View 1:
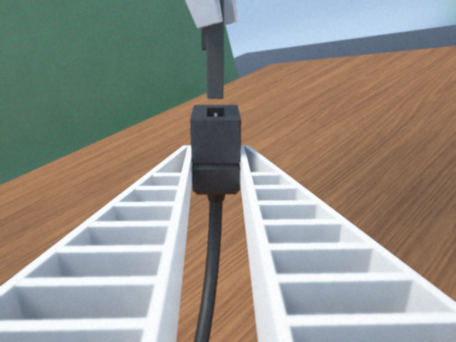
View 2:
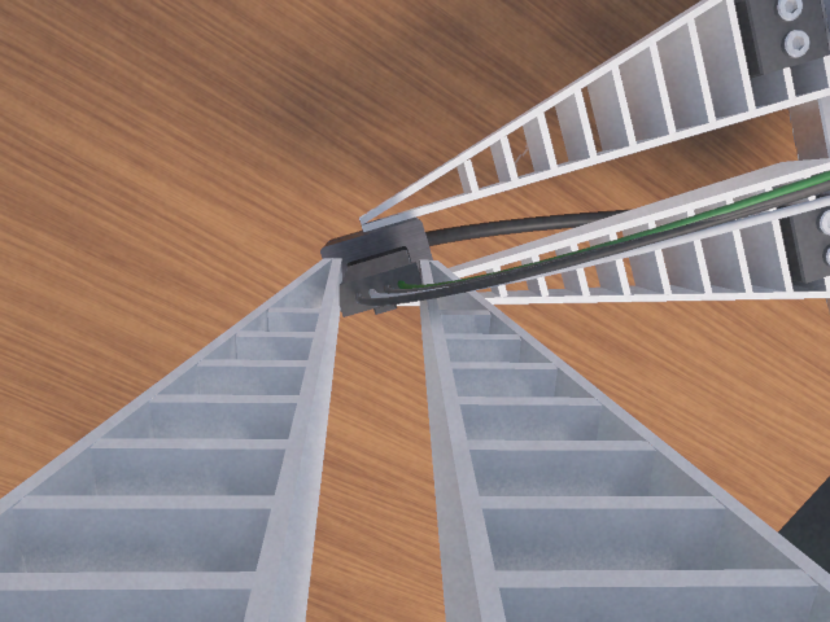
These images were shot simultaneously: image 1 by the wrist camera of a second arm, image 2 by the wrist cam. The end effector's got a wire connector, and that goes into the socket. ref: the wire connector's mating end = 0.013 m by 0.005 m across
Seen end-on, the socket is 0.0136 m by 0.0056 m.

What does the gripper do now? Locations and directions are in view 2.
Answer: It's lined up and straight, so guide it straight in.
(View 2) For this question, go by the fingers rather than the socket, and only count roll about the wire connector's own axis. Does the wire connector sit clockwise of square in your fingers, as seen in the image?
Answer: No
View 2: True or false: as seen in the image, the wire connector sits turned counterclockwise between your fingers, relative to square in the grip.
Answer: True
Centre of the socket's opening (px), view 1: (215, 111)
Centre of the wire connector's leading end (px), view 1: (215, 95)
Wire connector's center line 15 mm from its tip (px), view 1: (215, 44)
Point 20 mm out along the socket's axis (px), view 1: (215, 45)
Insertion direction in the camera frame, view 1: [0.00, 0.94, 0.34]
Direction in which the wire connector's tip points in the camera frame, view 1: [0.00, 0.94, 0.34]
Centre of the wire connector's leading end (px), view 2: (380, 269)
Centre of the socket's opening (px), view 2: (380, 266)
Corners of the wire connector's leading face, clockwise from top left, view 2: (346, 266), (406, 249), (413, 272), (353, 289)
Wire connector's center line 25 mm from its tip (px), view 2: (379, 286)
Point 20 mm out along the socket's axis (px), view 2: (380, 278)
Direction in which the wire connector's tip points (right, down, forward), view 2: [-0.05, -0.16, 0.99]
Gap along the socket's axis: 5 mm
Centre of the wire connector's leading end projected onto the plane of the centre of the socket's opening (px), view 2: (380, 266)
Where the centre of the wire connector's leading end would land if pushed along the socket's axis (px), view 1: (215, 111)
